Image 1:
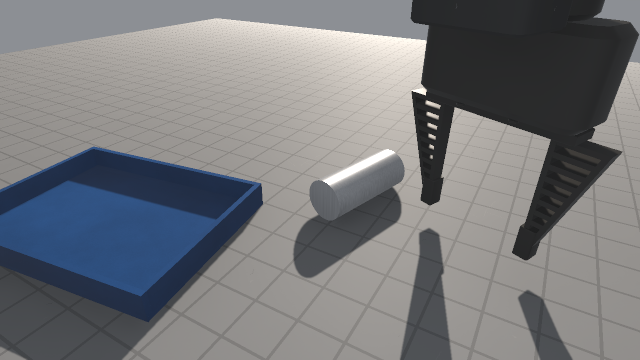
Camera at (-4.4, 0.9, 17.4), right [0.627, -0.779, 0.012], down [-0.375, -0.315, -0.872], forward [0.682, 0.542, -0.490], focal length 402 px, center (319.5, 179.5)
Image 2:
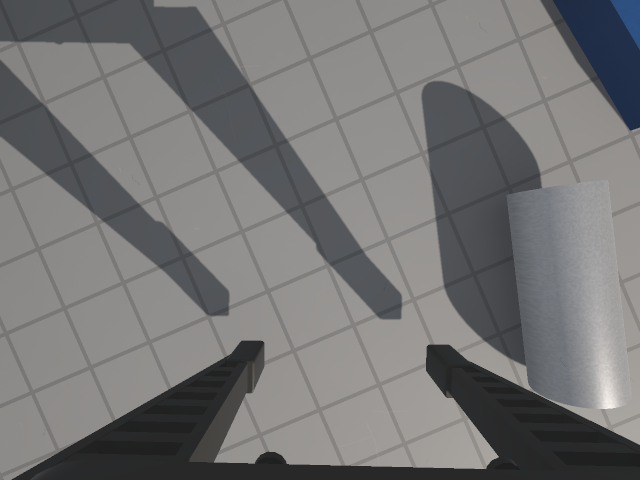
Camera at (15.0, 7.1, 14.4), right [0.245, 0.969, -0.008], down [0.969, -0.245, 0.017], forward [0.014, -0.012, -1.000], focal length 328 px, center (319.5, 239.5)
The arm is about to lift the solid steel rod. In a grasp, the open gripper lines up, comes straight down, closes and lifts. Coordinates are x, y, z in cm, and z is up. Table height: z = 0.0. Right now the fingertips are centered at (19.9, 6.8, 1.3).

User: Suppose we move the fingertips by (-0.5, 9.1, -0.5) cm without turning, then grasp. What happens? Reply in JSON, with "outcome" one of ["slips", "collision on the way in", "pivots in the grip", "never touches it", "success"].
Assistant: {"outcome": "success"}

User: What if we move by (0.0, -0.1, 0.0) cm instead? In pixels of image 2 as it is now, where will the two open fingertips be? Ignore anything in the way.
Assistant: (262, 354) and (423, 358)

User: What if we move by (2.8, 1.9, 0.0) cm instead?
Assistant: (326, 410) and (487, 414)
